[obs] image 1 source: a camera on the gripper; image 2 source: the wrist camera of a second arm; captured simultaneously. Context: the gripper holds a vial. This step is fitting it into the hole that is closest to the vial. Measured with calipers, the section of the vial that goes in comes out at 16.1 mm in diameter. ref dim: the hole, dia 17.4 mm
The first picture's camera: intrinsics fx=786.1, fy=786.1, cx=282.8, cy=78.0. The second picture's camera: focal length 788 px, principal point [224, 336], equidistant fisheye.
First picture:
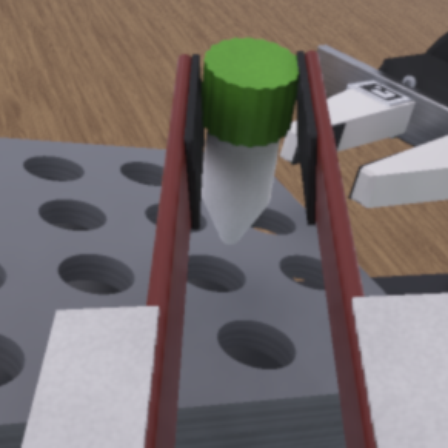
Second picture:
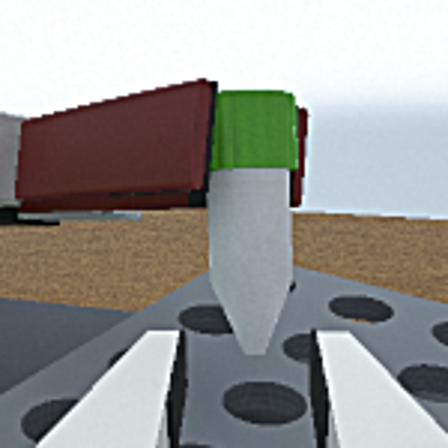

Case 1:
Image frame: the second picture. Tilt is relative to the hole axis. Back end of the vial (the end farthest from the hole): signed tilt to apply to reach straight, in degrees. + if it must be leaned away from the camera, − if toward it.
-17.8°
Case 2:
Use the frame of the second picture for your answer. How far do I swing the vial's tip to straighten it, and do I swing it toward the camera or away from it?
17.8°, away from the camera
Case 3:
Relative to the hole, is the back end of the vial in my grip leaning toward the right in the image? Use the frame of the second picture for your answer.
No
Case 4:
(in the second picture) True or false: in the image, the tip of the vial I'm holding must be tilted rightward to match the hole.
False
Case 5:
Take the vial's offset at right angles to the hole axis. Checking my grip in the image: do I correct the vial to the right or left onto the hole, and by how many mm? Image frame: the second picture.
Right, 3 mm
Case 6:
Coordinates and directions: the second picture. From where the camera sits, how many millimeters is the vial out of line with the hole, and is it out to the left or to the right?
3 mm, to the left
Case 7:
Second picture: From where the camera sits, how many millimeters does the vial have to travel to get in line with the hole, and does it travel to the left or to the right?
3 mm, to the right
